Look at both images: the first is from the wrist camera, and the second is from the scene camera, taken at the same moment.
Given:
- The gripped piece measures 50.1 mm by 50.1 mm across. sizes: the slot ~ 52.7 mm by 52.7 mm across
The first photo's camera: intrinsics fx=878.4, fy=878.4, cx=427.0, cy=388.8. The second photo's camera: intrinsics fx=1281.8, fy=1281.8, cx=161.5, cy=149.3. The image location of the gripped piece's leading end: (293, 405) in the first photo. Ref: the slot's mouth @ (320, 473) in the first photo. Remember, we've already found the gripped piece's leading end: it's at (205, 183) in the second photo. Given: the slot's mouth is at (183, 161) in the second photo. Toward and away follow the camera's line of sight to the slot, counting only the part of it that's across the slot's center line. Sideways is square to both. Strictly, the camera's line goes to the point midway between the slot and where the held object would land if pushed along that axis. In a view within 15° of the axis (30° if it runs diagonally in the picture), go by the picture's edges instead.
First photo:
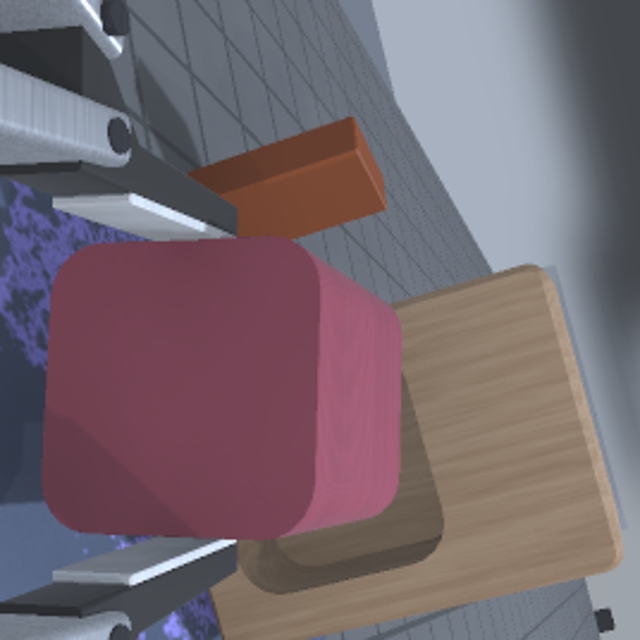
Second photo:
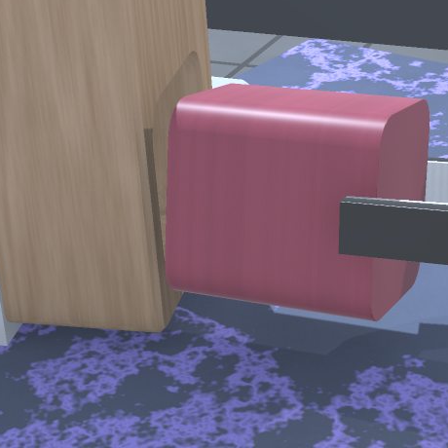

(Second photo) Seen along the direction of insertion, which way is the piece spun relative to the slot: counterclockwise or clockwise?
It's spun clockwise.
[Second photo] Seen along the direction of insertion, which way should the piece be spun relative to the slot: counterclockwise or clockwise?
It should be spun counterclockwise.
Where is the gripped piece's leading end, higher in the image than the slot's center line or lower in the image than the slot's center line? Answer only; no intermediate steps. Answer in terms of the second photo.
Lower
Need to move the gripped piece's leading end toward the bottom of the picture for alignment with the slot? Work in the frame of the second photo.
No
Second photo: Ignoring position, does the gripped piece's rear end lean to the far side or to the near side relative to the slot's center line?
Near side
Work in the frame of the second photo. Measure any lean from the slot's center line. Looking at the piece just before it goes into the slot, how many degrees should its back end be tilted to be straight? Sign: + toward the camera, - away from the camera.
-8°
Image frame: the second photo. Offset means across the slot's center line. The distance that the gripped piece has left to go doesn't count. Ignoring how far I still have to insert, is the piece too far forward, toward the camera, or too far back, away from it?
It's too far forward.
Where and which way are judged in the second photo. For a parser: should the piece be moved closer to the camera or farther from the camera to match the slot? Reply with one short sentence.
It should be moved farther from the camera.
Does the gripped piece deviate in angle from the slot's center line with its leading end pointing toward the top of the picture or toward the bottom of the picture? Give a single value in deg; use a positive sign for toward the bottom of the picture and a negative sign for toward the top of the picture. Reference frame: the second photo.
-4
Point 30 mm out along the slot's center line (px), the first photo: (276, 497)
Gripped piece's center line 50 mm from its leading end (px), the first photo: (185, 387)
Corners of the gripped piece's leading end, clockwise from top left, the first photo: (196, 299), (403, 293), (398, 521), (188, 514)
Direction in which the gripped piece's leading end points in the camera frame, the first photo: [0.22, 0.08, 0.97]
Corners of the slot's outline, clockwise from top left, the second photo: (198, 40), (212, 202), (167, 290), (149, 110)
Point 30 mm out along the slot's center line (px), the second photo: (289, 164)
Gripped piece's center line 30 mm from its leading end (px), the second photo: (313, 195)
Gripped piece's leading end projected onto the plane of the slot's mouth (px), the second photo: (167, 181)
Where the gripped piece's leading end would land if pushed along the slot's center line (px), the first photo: (308, 401)
